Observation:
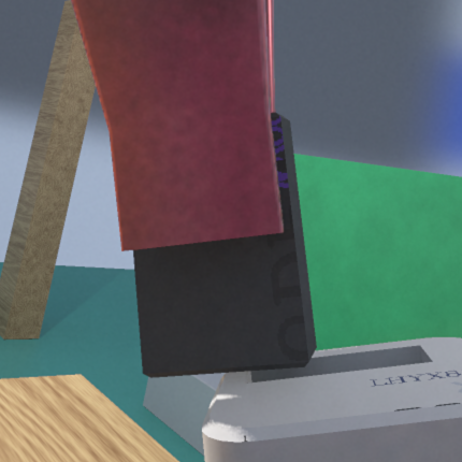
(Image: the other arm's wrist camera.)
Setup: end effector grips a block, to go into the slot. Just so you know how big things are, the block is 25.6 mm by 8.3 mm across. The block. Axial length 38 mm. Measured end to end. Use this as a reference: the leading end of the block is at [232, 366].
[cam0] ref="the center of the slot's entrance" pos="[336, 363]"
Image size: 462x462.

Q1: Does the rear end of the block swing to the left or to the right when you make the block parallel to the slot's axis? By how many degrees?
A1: 0°
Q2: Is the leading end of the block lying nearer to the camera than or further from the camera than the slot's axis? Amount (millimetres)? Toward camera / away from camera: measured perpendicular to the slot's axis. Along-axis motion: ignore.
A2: Further, 1.8 mm
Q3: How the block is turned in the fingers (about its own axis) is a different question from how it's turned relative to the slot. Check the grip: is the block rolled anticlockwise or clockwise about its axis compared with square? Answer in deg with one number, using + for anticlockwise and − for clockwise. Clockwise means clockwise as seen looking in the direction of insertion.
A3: -10
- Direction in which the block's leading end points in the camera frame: [0.12, 0.98, -0.15]
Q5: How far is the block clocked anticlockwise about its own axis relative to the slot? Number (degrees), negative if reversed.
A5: -10
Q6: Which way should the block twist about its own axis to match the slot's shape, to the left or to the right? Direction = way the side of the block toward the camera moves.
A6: Right
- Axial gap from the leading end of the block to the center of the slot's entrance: 1.1 mm
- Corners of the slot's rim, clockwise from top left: [250, 364], [420, 345], [433, 361], [245, 383]
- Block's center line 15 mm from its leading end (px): [222, 266]
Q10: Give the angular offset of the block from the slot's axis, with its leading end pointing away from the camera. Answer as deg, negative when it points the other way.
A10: 0
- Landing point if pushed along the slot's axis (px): [232, 373]
